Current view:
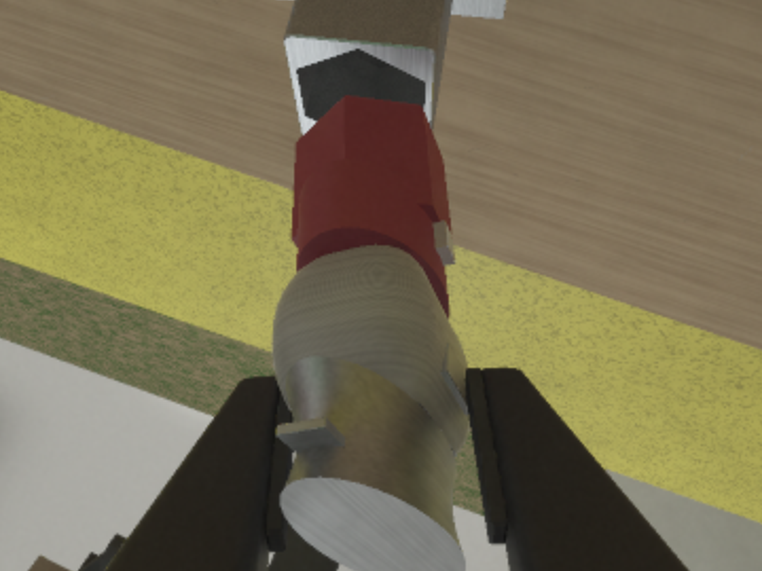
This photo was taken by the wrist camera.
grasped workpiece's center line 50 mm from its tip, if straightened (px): (326, 373)

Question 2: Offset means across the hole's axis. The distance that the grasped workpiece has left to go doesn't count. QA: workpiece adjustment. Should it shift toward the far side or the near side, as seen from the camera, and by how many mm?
Far side, 2.9 mm
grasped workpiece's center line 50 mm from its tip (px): (378, 357)
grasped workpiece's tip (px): (370, 146)

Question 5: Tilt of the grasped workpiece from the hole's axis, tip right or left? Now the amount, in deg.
left, 9°

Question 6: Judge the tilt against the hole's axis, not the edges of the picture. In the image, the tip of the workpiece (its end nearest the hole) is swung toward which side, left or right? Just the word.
left

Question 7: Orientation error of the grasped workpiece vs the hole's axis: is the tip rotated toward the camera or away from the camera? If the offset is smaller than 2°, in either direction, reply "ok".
away

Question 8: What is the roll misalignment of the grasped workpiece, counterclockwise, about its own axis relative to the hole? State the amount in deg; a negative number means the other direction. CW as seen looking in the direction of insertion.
18

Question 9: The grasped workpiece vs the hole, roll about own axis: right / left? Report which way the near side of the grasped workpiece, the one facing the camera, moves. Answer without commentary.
left
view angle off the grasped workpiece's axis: 45°
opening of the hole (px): (362, 100)
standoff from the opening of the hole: 13.6 mm
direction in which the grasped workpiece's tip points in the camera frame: [-0.03, -0.80, 0.60]
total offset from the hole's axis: 4.7 mm
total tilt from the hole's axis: 14°
